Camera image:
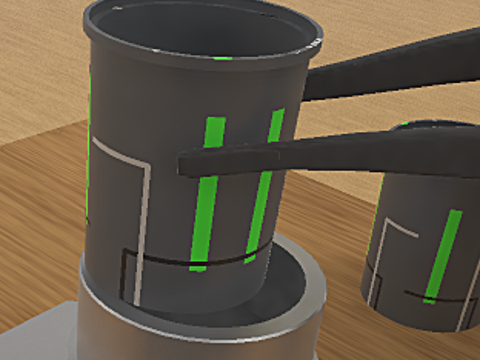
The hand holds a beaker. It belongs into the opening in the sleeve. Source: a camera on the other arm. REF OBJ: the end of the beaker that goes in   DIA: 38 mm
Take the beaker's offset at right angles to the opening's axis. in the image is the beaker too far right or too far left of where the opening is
too far left
